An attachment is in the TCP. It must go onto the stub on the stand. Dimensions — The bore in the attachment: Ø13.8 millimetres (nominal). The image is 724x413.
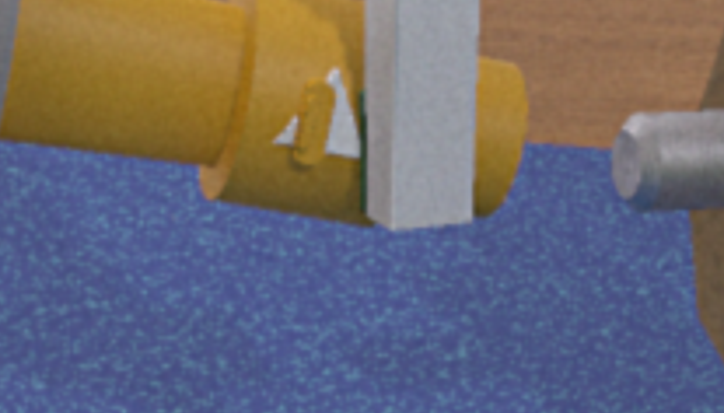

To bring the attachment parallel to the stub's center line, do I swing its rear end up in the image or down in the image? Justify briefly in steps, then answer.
Leading end at (498, 141)
50 mm back along its center line: (119, 66)
If it were straight, that would be at (119, 159)
The difference has a component of 93.2 px up in the image
At about 8.31 px/mm, that's 93.2 / 8.31 = 11.2 mm
Its rear end leans asin(11.2 / 50) = 13° that way, so its leading end points down in the image
Final answer: Down
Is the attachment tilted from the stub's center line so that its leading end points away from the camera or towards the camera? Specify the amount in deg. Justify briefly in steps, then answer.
If it were straight, the attachment would be seen about 68° from end-on
It's seen about 71° from end-on
Its rear end leans 71 - 68 = 3° away from the camera, so its leading end points towards the camera
Final answer: Towards, 3°
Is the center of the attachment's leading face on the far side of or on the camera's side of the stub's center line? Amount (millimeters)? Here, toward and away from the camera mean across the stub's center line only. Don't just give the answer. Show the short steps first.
Leading end at (498, 141), stub at (625, 164)
Gap along the axis ≈ 13.8 mm
Pushed straight on, it lands at (593, 137)
Its miss has a component of 31.1 px away from the camera
Scale that way ≈ 3.24 px/mm
Offset = 31.1 / 3.24 = 9.6 mm
Final answer: Far side, 9.6 mm
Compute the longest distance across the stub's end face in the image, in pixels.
68 px
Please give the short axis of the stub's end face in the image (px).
29 px
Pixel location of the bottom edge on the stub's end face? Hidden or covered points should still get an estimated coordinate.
(627, 198)
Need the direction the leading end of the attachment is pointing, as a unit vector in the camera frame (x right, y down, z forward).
[0.92, 0.13, 0.37]
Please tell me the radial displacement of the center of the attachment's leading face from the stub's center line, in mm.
10.3 mm
